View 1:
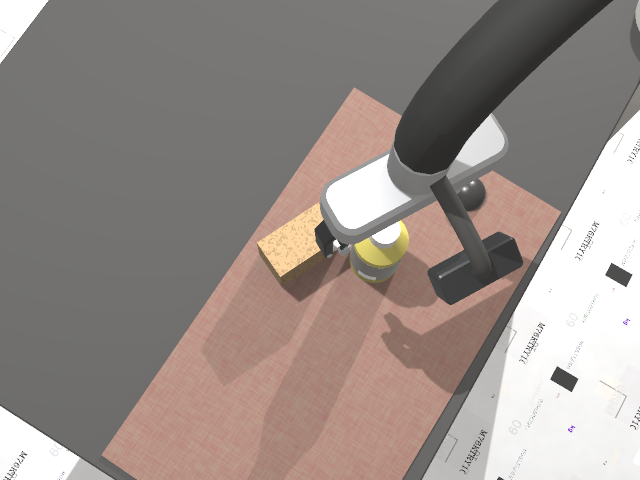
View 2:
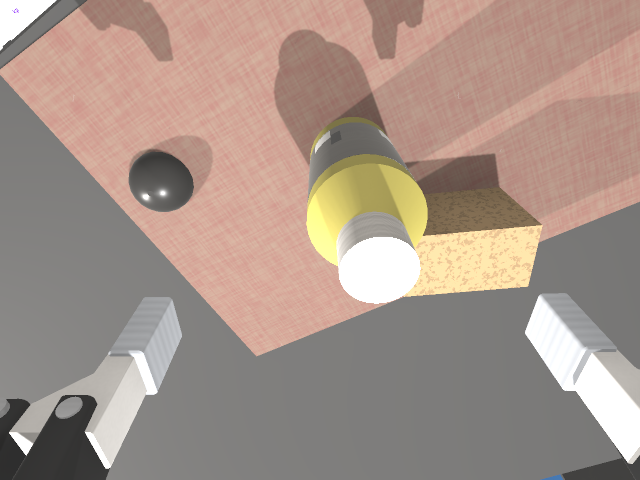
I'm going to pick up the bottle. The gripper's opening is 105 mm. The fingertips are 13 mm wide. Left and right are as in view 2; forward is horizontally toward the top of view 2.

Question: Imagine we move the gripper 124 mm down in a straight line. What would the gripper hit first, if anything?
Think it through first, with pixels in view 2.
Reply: Path of the gripper's tip: (354, 315) to (336, 171)
Height above the table: 144 mm to 20 mm
After 112 mm, the body of the gripper hits the bottle at (348, 293).
Answer: The bottle
